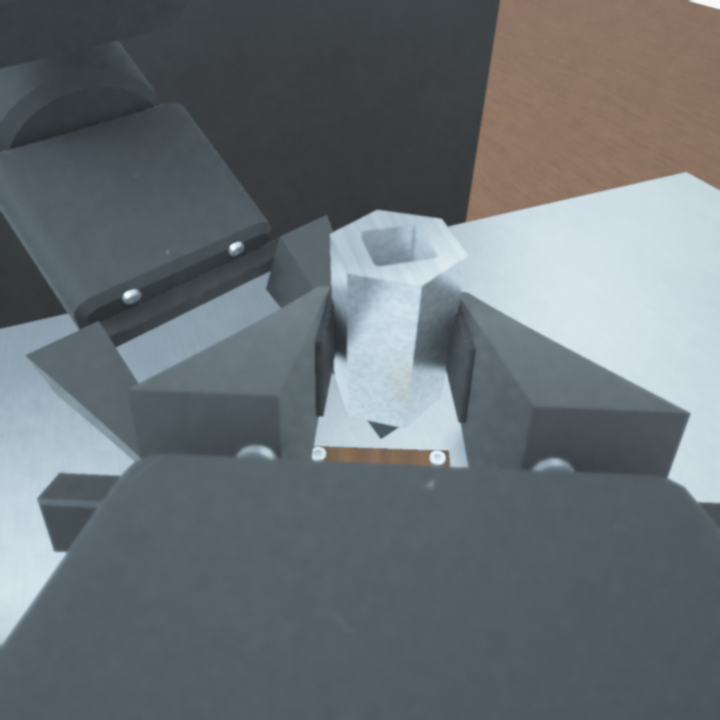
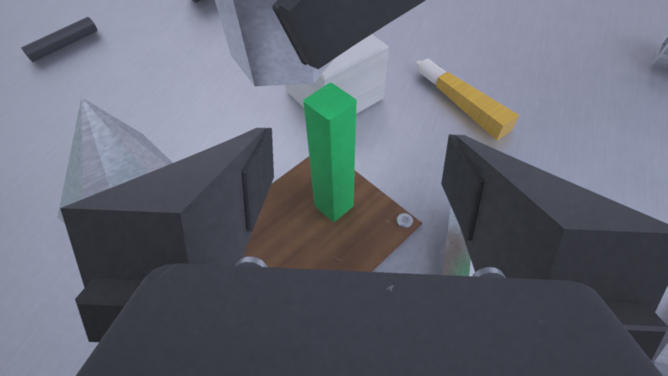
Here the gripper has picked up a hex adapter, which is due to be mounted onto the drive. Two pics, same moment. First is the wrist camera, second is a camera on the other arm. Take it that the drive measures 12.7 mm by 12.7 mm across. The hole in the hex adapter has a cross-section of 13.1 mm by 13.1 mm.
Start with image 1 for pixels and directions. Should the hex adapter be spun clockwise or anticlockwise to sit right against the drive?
clockwise
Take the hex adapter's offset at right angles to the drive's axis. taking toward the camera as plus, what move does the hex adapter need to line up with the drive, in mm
+14.4 mm
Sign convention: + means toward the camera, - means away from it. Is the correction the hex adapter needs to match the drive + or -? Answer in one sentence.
The correction is +.
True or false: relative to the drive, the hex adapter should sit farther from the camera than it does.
False
